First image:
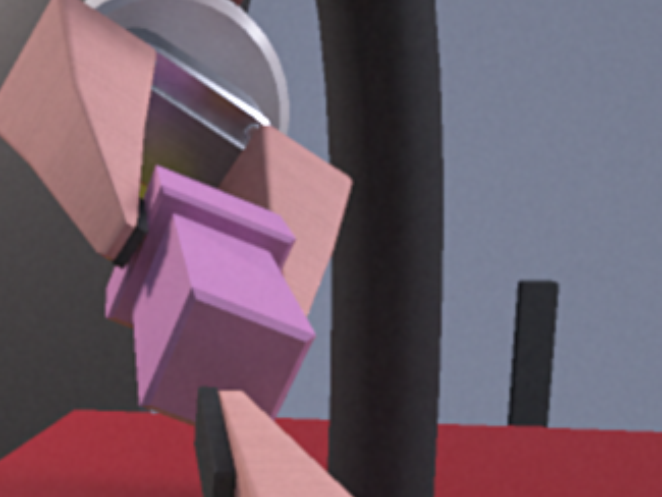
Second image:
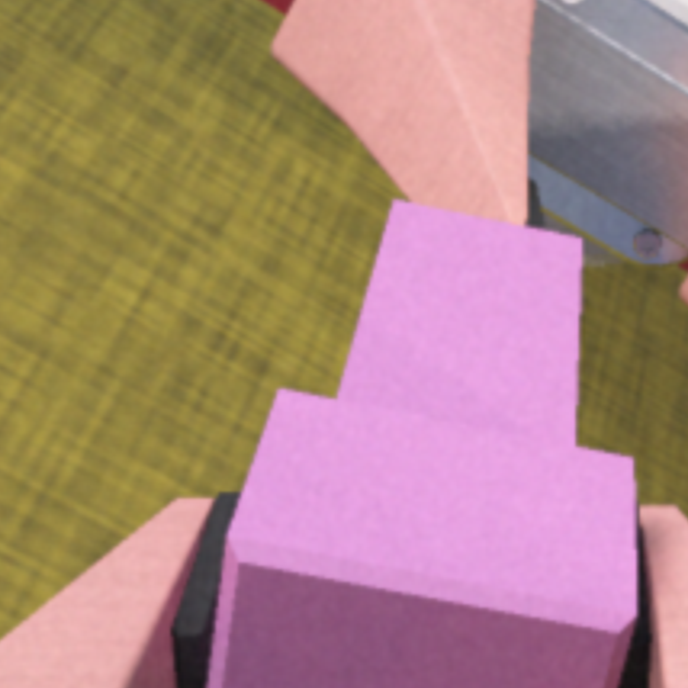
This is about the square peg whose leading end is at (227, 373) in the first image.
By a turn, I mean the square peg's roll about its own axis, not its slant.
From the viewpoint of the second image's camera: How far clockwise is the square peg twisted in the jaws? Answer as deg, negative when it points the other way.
10

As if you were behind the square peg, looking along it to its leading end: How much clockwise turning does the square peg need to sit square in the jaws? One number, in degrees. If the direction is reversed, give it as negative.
-10

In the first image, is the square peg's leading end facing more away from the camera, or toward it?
toward
